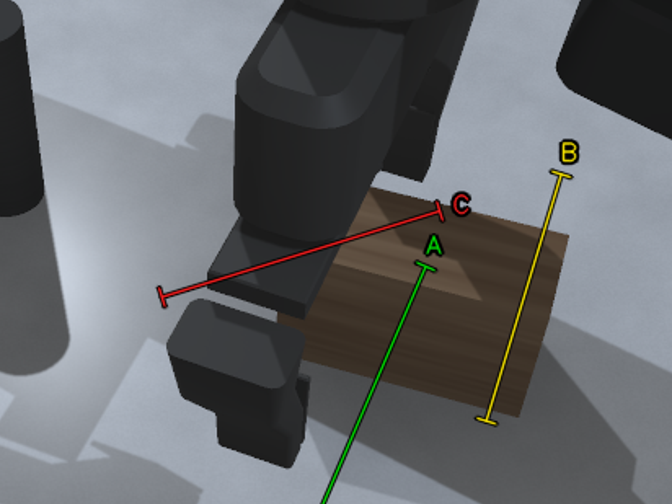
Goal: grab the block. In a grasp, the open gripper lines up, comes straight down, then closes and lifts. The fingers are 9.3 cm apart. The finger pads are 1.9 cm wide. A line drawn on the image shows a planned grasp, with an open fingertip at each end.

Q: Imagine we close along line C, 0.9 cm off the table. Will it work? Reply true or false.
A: false
